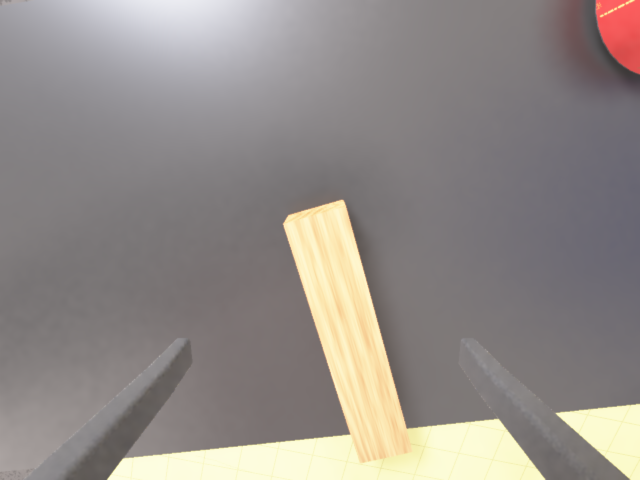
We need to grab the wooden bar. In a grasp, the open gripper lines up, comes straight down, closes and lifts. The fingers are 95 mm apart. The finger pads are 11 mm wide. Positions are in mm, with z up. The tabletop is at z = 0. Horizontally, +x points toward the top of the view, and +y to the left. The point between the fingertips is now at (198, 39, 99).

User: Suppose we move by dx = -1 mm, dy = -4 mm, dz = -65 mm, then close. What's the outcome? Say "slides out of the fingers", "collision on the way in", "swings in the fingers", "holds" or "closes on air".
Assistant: closes on air
